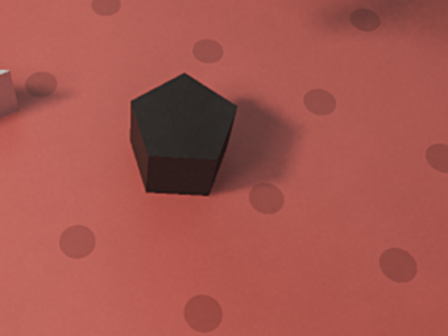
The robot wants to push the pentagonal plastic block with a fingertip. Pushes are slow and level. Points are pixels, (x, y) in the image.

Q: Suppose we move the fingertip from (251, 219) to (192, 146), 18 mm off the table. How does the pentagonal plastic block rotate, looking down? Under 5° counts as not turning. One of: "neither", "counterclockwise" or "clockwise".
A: neither
